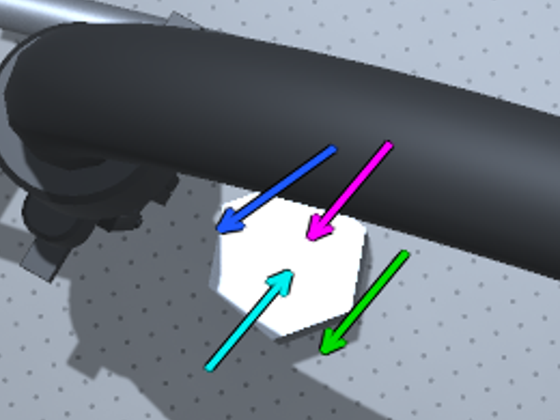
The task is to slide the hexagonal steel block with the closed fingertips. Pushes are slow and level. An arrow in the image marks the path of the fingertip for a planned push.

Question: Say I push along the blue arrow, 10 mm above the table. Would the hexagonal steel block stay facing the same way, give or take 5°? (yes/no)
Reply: no

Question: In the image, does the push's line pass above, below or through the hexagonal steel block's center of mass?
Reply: Above it

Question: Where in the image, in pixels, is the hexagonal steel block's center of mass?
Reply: (290, 261)

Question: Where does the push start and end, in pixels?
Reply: From (332, 148) to (221, 228)
